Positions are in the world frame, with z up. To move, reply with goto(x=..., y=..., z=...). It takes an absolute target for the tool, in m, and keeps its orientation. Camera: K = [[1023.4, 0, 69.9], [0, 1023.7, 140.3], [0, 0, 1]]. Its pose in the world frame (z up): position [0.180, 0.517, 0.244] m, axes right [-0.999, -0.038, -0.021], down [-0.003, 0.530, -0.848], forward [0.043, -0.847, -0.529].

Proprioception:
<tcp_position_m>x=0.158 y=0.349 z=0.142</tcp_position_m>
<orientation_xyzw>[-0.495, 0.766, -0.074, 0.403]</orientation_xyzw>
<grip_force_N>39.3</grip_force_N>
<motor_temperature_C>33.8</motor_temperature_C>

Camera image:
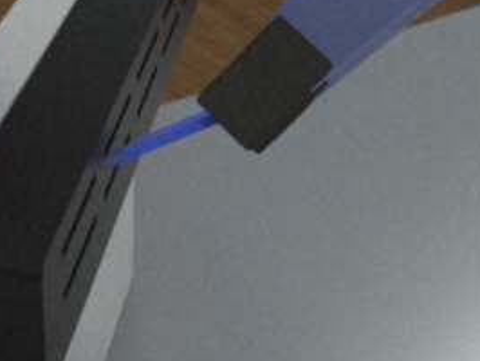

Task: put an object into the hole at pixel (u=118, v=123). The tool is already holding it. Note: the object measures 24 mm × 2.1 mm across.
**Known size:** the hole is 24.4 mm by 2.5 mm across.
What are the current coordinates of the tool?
x=0.158 y=0.349 z=0.142
